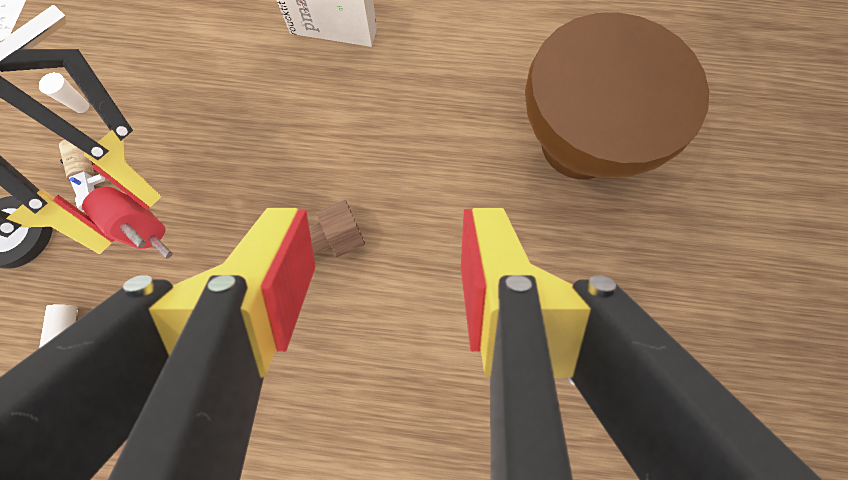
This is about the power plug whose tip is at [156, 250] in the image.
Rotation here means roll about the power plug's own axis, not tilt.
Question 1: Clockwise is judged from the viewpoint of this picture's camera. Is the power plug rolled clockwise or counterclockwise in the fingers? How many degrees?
Counterclockwise, 8 degrees

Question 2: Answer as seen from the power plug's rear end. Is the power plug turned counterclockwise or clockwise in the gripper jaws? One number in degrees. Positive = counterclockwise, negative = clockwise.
-8

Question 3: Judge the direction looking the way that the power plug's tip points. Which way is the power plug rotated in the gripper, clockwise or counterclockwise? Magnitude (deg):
Clockwise, 8 degrees
